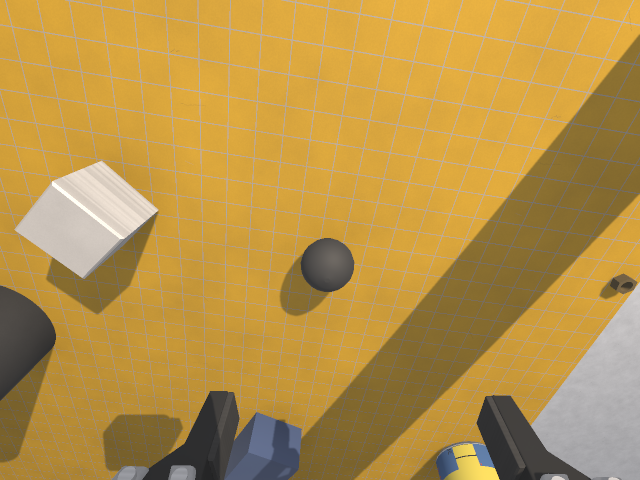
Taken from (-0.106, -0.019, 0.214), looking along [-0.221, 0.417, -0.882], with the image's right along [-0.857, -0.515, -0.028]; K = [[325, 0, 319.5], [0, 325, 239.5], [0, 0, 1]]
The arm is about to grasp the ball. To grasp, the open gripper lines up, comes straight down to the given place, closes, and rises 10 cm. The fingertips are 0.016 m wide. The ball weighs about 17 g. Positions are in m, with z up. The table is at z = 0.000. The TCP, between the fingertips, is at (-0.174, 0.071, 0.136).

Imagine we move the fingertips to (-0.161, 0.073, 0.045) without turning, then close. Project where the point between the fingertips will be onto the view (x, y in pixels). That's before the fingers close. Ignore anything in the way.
(327, 264)

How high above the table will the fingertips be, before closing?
0.045 m

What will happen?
The fingers miss it, and close on air.

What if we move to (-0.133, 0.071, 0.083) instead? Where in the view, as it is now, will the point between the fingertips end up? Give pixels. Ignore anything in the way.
(280, 276)
